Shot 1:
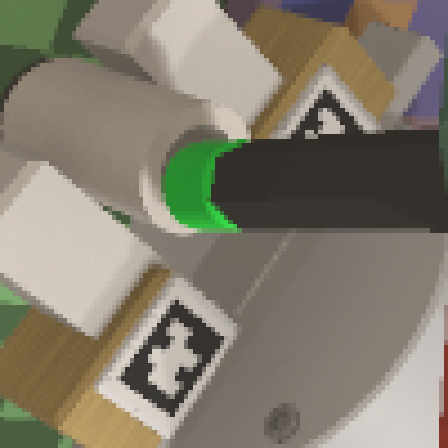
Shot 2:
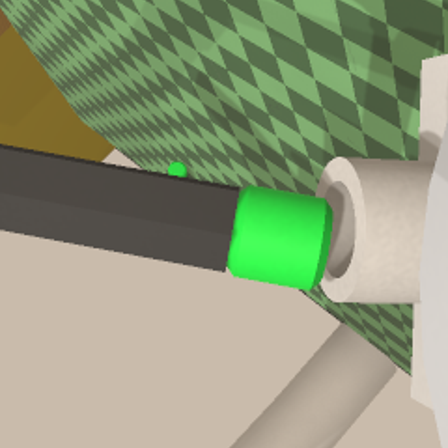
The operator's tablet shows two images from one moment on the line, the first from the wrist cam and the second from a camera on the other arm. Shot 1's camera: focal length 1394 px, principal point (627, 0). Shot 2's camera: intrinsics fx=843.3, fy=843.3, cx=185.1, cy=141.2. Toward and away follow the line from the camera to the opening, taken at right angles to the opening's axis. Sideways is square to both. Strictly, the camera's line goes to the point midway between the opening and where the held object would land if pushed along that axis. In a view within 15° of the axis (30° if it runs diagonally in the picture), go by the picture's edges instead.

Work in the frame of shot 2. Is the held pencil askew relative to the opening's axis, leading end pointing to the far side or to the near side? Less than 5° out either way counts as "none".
Near side

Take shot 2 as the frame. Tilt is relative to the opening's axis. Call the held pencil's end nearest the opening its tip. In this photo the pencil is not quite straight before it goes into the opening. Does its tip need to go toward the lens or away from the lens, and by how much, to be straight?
Away from the lens, 15°
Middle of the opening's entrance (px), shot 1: (198, 169)
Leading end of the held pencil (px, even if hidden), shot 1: (198, 186)
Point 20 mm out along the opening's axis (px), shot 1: (311, 210)
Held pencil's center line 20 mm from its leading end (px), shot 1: (295, 183)
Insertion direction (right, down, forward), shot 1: [-0.81, -0.17, 0.56]
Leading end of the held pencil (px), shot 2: (325, 245)
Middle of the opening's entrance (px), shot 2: (336, 229)
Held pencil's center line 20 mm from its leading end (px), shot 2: (149, 213)
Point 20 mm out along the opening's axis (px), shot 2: (160, 223)
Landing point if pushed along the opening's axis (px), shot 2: (337, 246)
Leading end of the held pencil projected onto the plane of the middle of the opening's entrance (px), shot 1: (191, 183)

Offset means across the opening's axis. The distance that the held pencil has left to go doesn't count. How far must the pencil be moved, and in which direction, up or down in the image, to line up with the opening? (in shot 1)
2 mm up

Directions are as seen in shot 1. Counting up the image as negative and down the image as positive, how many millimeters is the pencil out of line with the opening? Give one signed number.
+2 mm
